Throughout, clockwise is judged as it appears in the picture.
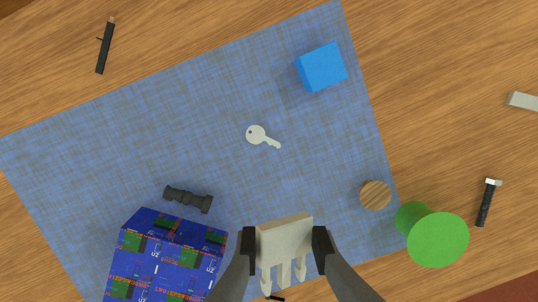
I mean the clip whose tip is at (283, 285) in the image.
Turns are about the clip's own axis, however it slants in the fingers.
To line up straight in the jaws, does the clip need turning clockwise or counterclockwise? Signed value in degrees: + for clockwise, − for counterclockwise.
27.1
